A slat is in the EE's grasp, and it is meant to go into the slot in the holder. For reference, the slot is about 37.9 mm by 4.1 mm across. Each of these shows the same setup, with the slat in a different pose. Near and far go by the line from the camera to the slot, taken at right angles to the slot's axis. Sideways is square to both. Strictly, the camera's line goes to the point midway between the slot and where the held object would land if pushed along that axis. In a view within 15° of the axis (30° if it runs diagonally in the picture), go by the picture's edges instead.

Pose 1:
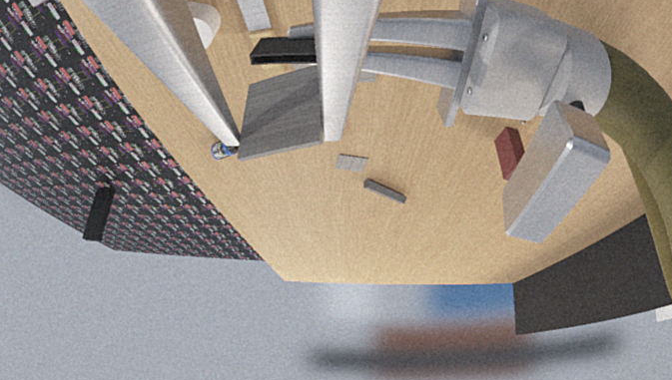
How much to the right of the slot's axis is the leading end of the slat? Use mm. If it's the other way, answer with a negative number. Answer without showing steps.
1.3
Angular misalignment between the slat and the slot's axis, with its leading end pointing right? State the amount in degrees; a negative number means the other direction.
-11.1
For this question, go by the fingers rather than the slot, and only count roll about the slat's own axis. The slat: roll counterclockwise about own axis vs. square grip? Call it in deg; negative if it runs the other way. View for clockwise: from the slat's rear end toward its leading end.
17.2
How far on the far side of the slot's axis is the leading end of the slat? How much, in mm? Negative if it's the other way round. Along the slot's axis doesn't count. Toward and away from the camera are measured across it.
2.5
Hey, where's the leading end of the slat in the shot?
(284, 75)
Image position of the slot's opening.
(289, 58)
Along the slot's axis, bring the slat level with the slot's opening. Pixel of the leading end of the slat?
(289, 63)

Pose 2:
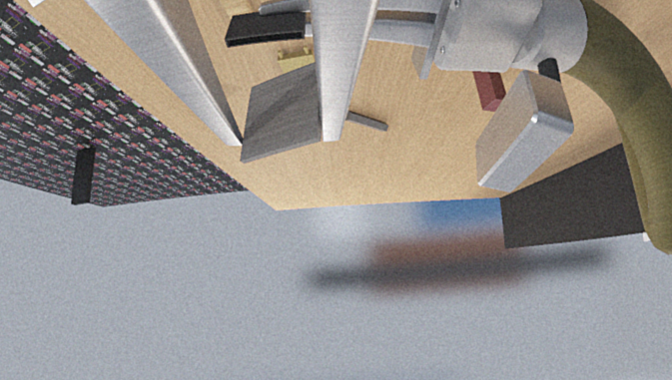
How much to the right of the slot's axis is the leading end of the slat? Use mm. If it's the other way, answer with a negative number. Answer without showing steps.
12.4
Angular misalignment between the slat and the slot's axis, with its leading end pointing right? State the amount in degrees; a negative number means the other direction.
0.8
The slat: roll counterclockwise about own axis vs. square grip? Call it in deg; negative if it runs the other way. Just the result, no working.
23.9
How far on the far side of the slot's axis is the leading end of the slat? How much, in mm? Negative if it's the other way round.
3.4
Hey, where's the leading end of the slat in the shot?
(284, 75)
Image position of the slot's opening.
(263, 38)
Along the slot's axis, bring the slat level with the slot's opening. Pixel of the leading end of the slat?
(287, 46)

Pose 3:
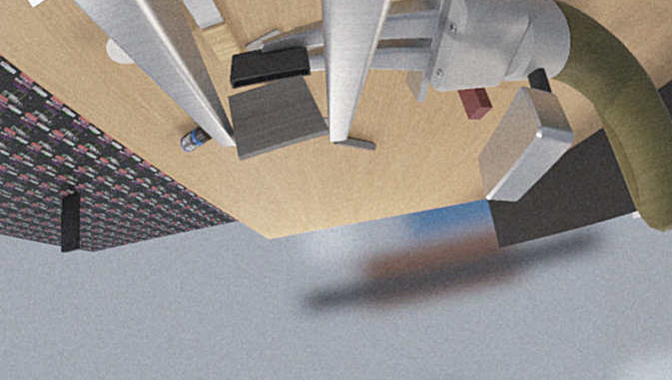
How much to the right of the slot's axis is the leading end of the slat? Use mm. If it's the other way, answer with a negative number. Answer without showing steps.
-2.6
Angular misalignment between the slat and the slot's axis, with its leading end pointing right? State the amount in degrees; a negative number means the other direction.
-8.9
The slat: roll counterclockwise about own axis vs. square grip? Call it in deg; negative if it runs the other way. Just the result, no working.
1.8
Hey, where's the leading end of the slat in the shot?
(265, 87)
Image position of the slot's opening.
(270, 77)
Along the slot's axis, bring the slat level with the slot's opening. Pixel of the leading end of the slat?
(265, 78)

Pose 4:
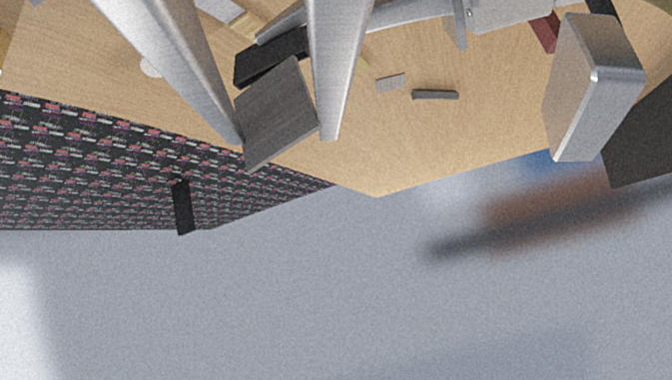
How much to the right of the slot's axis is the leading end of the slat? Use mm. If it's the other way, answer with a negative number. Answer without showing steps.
-3.4
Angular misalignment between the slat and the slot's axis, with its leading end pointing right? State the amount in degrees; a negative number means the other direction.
-9.5
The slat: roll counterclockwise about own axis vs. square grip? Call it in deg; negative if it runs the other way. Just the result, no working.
29.0
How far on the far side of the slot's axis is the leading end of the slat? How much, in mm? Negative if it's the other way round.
2.5
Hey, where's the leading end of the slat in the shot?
(263, 78)
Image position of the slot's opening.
(270, 70)
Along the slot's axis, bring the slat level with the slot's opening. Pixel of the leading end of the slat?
(263, 74)
